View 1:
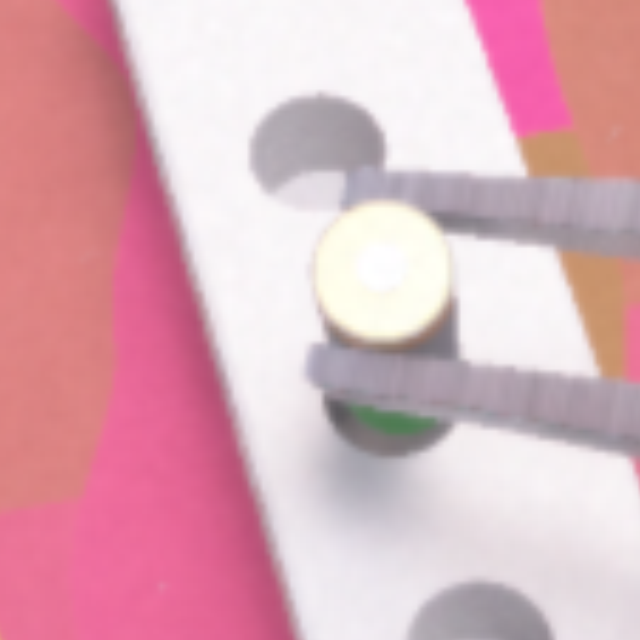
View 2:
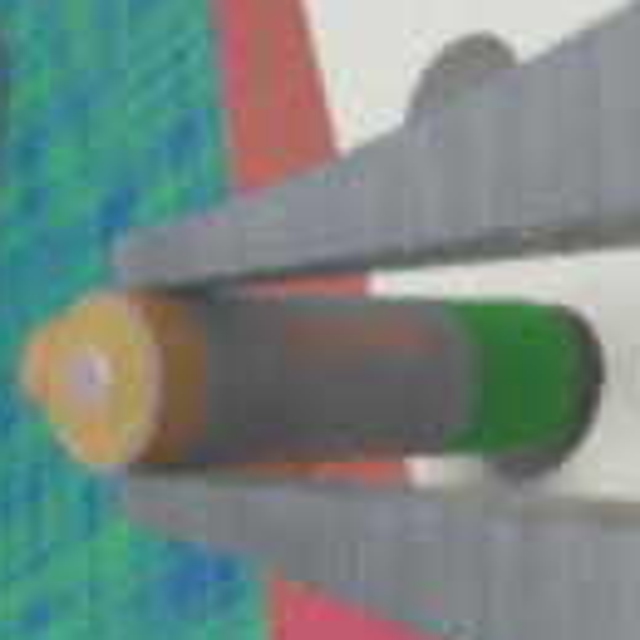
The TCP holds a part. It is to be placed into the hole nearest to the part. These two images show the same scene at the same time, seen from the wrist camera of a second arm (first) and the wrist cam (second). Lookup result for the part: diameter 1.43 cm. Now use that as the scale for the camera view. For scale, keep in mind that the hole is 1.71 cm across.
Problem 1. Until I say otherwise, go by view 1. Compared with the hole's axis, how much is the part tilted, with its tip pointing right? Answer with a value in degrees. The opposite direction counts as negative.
1.4
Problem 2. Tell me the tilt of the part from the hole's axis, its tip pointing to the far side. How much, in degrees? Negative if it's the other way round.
14.9
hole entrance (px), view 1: (394, 390)
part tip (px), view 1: (400, 374)
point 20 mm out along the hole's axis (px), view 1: (389, 309)
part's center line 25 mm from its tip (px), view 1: (392, 327)
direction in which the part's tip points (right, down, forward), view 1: [-0.03, 0.18, 0.98]
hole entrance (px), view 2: (535, 391)
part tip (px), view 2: (522, 375)
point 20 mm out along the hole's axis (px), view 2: (383, 336)
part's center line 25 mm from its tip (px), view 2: (329, 378)
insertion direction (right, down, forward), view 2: [0.81, 0.23, 0.54]
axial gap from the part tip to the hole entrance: 2.7 mm
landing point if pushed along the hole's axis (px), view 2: (541, 382)
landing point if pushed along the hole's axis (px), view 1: (401, 385)
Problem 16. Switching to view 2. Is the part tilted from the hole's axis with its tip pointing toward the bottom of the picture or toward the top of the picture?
up
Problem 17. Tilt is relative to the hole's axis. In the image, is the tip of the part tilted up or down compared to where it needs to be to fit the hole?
up
